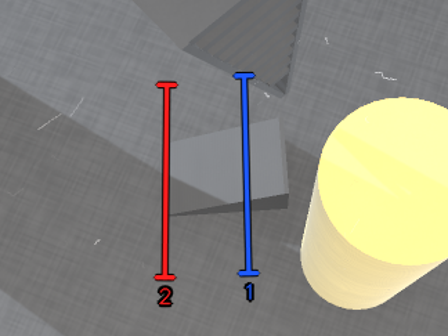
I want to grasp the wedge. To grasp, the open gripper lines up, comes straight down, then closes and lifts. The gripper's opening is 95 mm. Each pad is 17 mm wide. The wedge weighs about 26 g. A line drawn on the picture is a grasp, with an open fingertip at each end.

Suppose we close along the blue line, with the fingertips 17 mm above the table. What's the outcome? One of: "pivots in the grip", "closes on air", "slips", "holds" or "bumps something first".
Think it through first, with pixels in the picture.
Open fingertips: [244, 75] and [248, 273]
Way in: clear.
The fingers overlap it by 4 mm from their tips.
Width at the pads: 35 mm
Once gripped, the pads press on it head-on.
Weight: about 26 g
Center of mass: [240, 169], 7 mm horizontally from the middle of where it's gripped
The pads can hold that.
Answer: holds
